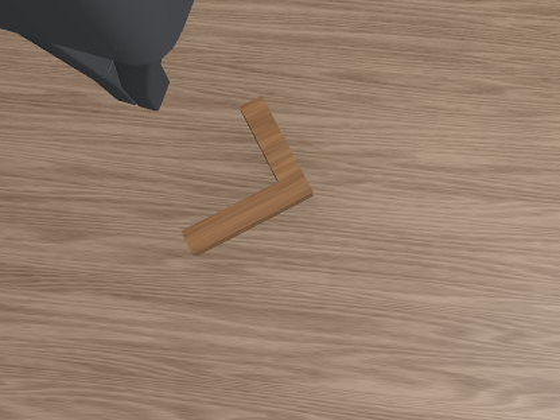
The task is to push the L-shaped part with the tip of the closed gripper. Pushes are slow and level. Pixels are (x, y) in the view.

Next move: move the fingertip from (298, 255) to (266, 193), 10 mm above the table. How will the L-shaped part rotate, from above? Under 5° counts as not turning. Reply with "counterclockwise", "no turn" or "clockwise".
no turn
